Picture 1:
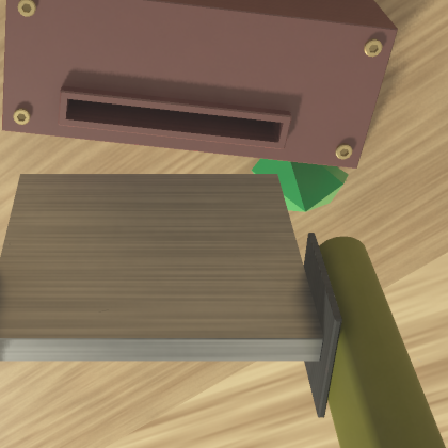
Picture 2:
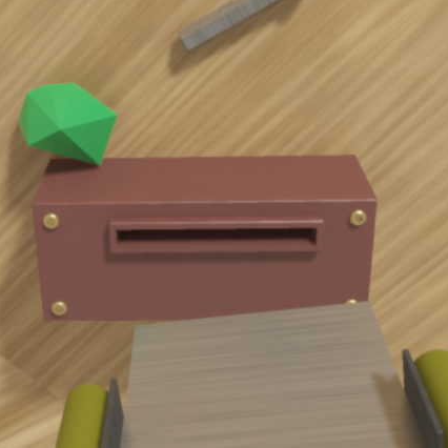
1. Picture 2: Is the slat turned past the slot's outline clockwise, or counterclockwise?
counterclockwise
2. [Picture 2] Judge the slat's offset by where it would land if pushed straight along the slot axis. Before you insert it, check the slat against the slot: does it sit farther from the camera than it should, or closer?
Farther
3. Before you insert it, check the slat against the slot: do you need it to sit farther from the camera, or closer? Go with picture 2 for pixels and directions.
Closer
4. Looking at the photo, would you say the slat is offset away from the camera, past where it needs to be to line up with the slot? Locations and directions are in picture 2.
Yes
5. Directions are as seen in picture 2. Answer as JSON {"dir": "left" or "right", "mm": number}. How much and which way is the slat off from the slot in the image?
{"dir": "right", "mm": 7.6}
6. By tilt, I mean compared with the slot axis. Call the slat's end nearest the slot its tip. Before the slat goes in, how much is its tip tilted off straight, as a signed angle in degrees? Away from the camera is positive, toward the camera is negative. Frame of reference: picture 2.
+2°
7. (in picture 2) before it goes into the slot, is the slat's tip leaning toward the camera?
no
